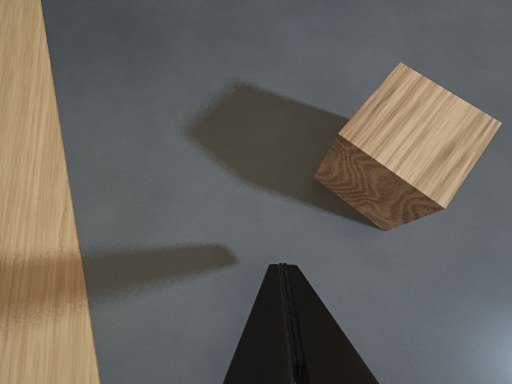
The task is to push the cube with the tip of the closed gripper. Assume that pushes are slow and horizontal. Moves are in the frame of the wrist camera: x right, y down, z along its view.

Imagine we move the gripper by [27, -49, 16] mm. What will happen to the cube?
It slides, and turns clockwise by about 25° (seen from above).

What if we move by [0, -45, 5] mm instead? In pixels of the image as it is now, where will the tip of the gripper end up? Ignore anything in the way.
[281, 153]

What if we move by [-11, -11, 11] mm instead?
[254, 237]

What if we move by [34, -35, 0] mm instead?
[371, 179]
